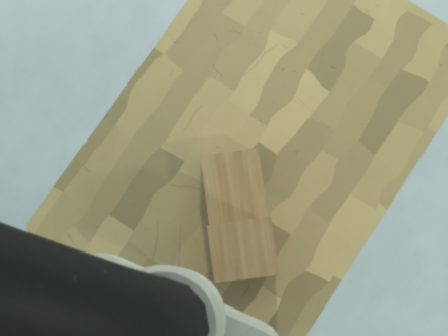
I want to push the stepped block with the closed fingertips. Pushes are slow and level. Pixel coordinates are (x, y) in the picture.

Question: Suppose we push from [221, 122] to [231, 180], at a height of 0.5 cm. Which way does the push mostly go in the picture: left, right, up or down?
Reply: down

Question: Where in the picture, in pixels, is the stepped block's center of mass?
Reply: [240, 232]

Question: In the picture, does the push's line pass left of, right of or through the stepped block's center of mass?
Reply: Through it

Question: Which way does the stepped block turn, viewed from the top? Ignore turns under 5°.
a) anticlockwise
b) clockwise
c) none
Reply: c
